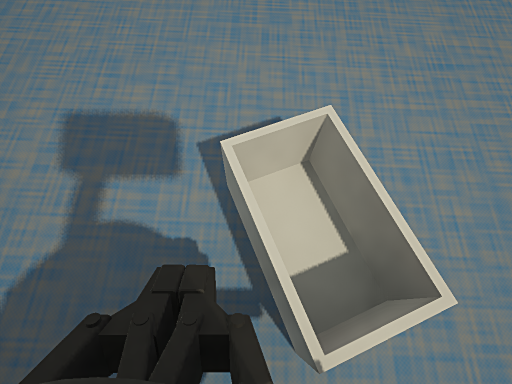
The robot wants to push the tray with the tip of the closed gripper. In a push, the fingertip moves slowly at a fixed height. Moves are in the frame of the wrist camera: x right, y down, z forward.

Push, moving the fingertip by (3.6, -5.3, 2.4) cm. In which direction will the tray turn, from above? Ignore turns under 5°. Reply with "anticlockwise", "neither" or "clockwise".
clockwise

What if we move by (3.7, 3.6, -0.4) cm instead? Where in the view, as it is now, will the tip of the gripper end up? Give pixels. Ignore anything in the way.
(274, 374)

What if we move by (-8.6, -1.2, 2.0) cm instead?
(24, 246)
